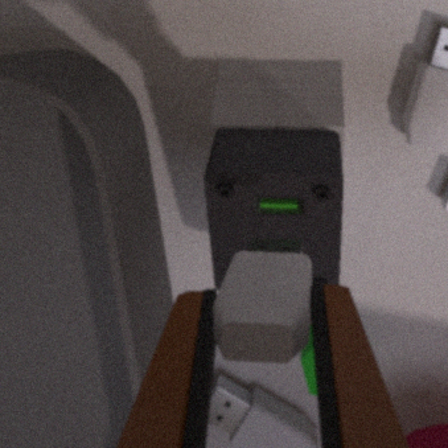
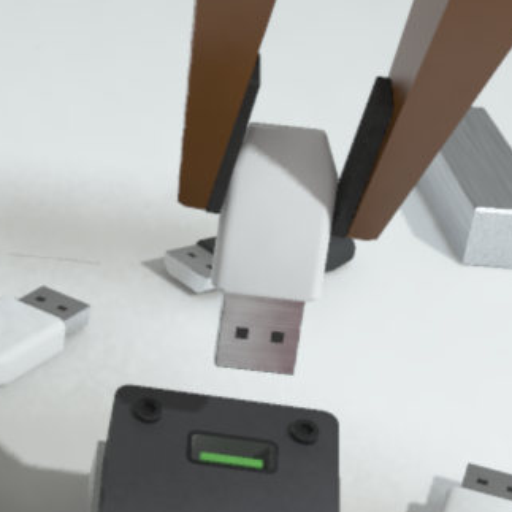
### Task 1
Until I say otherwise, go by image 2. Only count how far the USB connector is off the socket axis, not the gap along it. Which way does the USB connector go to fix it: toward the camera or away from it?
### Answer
Toward the camera, 4.2 mm.

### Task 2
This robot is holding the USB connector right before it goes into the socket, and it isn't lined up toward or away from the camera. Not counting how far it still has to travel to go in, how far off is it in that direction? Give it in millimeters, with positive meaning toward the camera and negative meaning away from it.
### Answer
-4.2 mm

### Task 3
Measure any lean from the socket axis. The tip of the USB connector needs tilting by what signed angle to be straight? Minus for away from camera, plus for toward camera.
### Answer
-32°

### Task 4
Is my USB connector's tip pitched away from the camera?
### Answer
No.

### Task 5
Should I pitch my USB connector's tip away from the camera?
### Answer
Yes.
